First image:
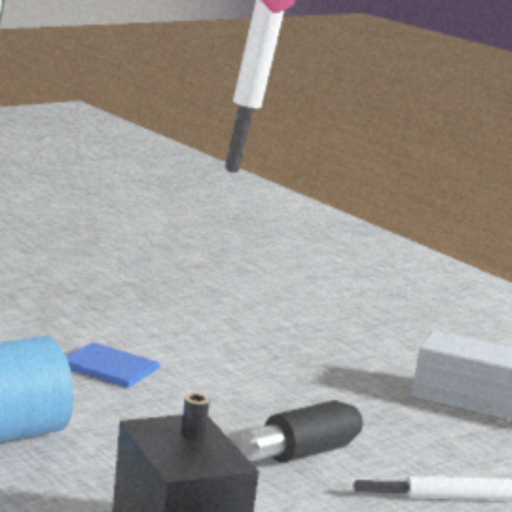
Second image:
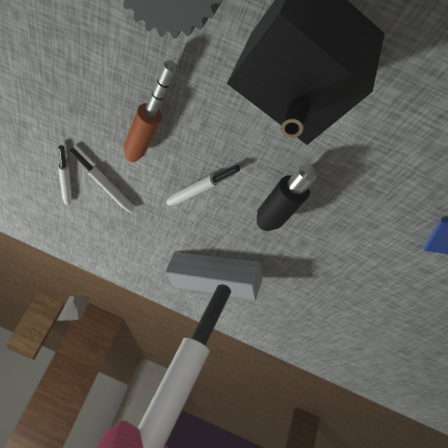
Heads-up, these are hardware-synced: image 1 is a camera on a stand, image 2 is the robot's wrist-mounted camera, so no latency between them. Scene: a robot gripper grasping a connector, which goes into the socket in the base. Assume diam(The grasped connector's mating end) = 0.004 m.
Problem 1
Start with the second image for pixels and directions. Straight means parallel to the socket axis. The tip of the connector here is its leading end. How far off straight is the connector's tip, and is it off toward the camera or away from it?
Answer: 3°, toward the camera
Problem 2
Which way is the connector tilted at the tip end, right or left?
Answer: Right
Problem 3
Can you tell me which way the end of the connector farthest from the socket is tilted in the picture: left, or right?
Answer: Left
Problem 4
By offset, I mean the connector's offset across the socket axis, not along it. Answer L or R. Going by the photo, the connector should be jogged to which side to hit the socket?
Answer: R
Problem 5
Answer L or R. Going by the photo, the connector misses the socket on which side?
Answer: L
